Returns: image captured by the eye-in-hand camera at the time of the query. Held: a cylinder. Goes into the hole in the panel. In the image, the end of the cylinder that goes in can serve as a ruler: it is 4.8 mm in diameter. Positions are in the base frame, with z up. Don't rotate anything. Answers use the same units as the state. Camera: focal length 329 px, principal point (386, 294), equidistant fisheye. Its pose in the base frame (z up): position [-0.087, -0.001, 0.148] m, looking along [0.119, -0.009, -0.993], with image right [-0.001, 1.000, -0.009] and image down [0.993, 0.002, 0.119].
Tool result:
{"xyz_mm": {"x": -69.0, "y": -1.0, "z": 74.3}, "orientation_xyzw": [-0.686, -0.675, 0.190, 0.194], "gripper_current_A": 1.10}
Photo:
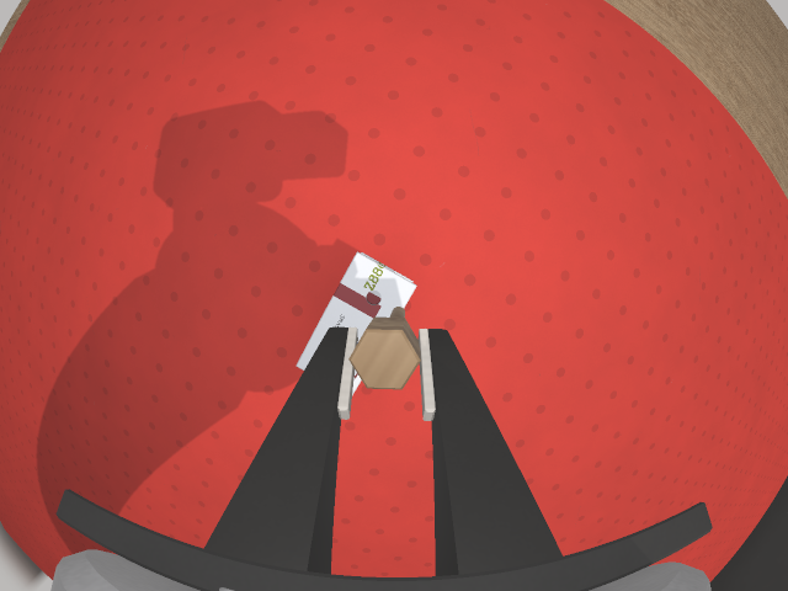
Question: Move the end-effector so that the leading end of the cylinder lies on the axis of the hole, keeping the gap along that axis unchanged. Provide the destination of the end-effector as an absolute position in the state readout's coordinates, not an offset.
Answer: {"x": -73.2, "y": -10.2, "z": 74.3}
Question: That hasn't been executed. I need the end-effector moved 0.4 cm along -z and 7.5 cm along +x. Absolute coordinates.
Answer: {"x": 6.0, "y": -1.0, "z": 70.3}
